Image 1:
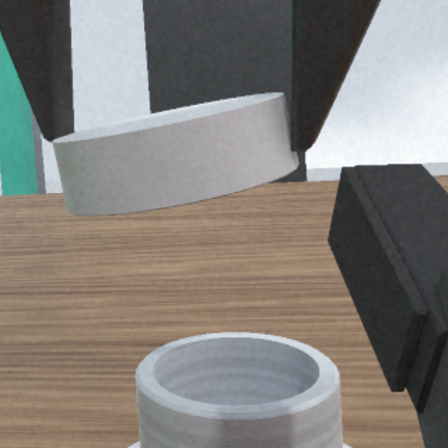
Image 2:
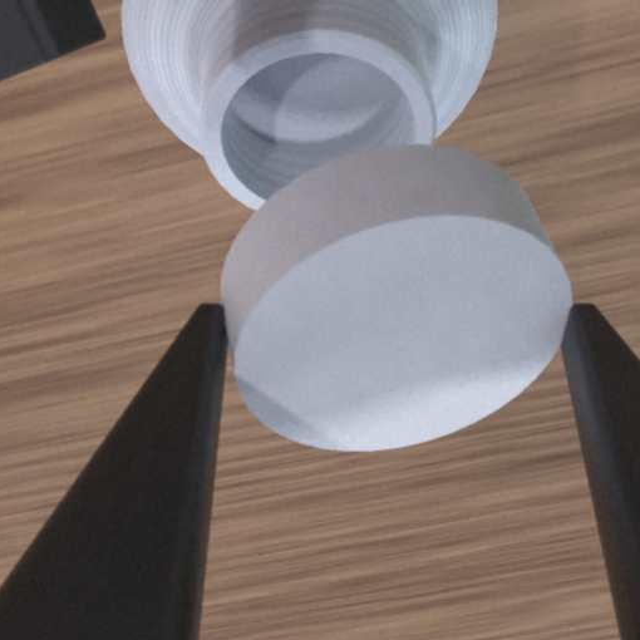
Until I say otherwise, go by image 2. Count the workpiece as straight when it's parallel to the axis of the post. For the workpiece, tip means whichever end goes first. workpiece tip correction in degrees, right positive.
8
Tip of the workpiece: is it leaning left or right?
Left.
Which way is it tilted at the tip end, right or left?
left
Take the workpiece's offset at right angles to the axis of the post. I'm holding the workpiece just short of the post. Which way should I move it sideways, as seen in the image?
Left.
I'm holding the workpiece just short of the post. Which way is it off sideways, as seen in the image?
Right.
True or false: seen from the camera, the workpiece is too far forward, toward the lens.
True
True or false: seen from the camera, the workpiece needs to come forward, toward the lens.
False
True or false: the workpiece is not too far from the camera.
True
